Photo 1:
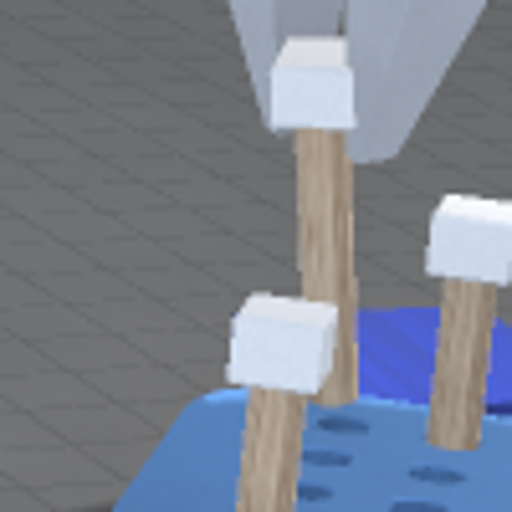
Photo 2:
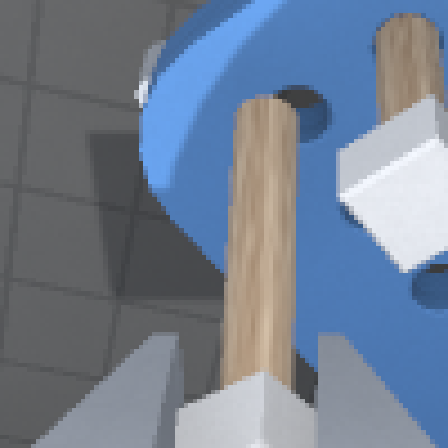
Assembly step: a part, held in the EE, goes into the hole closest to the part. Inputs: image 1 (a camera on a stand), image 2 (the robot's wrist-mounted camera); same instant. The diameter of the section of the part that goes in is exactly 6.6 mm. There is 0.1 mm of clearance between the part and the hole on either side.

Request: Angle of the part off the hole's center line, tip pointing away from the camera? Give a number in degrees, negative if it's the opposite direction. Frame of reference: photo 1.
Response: 9
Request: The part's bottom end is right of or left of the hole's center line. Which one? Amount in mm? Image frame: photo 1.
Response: left, 1.5 mm
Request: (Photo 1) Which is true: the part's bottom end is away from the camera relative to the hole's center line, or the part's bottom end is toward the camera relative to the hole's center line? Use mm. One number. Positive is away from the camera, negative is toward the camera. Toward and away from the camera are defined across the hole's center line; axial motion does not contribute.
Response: 3.0
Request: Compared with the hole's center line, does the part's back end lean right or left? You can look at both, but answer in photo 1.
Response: left
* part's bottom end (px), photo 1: [332, 395]
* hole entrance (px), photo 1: [341, 424]
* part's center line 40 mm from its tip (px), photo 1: [320, 97]
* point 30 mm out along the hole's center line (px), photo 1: [367, 190]
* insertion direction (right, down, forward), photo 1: [-0.11, 0.98, 0.18]
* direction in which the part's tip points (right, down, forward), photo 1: [0.03, 0.95, 0.32]
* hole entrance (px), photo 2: [297, 117]
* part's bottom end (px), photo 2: [266, 120]
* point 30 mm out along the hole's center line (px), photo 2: [289, 288]
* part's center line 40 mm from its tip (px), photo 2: [254, 435]
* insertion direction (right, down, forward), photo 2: [-0.02, -0.68, 0.74]
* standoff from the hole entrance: 2.7 mm
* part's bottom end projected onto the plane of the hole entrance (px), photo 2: [267, 107]
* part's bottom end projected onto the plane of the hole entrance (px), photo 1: [330, 415]
